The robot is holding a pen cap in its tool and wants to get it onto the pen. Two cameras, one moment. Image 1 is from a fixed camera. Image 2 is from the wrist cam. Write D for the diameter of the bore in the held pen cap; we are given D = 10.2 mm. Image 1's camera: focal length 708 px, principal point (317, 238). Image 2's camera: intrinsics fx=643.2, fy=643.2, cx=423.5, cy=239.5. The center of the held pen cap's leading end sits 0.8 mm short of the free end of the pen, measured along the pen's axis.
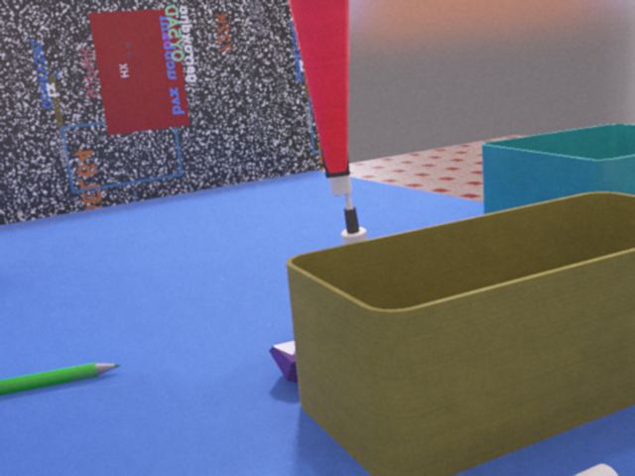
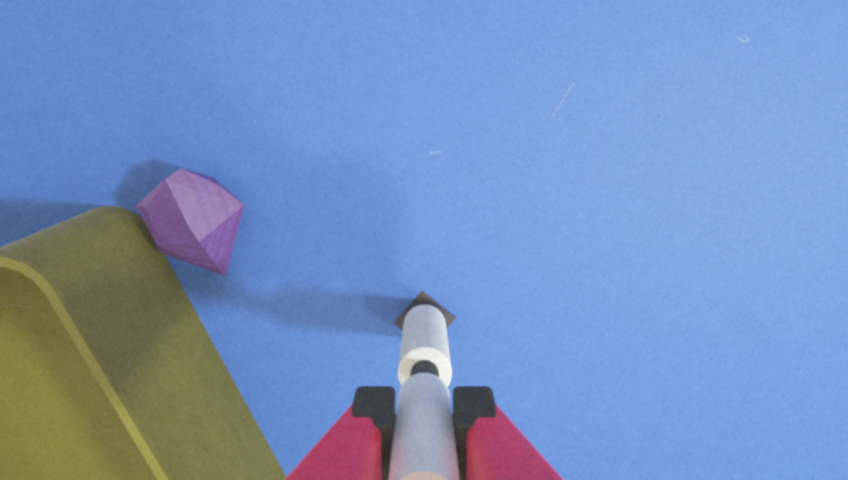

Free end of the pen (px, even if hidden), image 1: (347, 192)
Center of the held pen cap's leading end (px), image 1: (341, 192)
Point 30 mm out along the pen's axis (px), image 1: (340, 147)
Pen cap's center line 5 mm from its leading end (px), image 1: (340, 185)
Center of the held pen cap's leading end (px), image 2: (424, 397)
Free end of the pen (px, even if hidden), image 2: (424, 408)
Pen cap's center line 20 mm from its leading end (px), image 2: (424, 427)
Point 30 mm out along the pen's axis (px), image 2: (425, 463)
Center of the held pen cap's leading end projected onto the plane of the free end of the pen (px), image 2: (424, 396)
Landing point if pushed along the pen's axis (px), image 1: (342, 193)
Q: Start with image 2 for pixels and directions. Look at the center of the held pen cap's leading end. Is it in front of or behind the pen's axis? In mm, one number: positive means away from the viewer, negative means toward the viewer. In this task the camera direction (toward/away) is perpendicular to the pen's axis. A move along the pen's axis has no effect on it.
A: -3.4
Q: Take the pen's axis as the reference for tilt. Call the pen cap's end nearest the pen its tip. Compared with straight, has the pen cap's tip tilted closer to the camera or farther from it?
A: Farther from the camera.
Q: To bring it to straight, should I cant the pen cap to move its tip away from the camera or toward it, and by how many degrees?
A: Tip toward the camera, 2°
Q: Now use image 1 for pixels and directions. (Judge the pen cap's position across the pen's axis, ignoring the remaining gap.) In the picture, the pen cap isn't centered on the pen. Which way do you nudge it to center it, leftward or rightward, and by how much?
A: Rightward, 3.4 mm
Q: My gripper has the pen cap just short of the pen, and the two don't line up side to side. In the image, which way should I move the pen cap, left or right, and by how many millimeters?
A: Right, 3.4 mm
